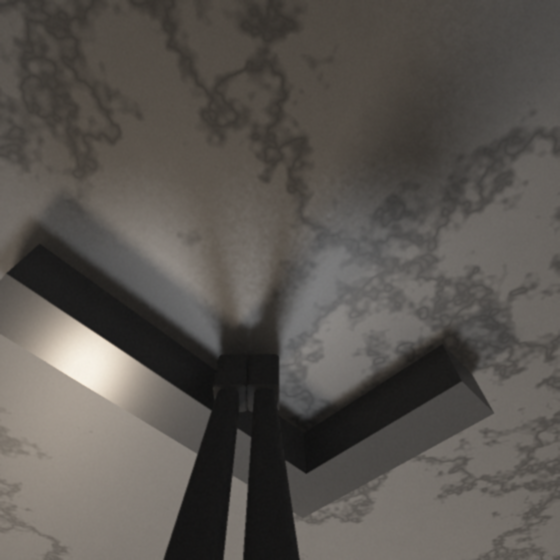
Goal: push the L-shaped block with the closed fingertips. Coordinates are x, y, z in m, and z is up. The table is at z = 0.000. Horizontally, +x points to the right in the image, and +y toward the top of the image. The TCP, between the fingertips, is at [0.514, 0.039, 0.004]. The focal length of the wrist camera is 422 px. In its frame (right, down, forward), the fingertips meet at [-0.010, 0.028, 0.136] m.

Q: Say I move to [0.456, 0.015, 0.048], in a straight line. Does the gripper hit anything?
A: Yes
